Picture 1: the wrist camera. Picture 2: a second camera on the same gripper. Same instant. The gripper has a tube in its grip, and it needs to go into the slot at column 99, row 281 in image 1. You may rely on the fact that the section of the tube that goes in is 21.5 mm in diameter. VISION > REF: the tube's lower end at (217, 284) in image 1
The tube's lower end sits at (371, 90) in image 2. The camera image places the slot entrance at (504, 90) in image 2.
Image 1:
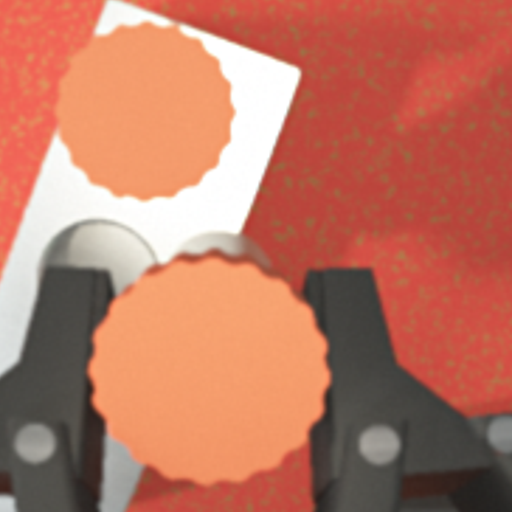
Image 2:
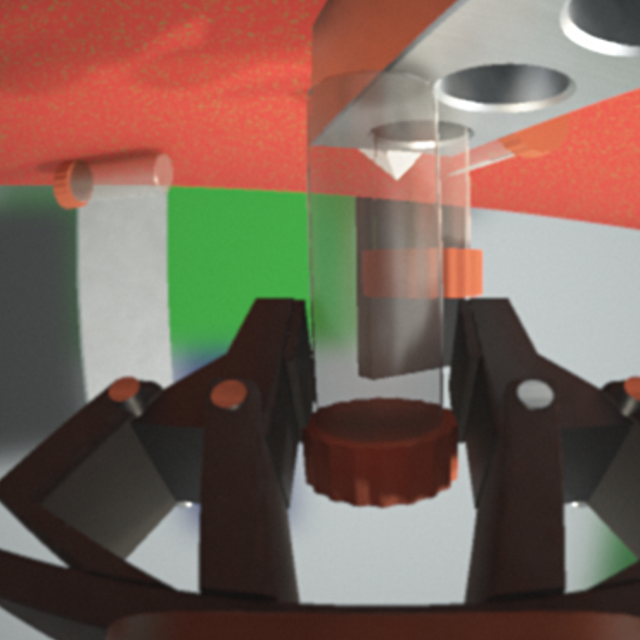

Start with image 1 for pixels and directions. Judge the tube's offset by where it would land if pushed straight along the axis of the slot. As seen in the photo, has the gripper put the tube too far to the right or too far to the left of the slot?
It has put it too far to the right.

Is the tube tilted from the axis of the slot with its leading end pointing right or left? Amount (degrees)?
right, 1°

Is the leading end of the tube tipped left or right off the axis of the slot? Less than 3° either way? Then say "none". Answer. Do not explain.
none

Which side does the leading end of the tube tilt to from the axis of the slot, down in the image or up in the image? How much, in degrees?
down, 1°

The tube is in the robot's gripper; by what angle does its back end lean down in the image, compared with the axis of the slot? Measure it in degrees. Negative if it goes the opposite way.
-1
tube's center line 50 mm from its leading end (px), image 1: (212, 344)
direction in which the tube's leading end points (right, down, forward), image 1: [0.03, 0.11, 0.99]
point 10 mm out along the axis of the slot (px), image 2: (507, 146)
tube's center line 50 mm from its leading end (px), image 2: (378, 389)
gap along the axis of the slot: 0.000 m
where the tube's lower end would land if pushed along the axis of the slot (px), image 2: (371, 87)
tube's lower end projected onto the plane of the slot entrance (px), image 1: (217, 283)

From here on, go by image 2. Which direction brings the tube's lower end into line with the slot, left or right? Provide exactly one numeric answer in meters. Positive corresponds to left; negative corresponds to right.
-0.022

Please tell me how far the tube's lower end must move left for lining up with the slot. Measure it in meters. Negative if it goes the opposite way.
-0.022

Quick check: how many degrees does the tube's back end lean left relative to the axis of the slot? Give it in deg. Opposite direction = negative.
-1
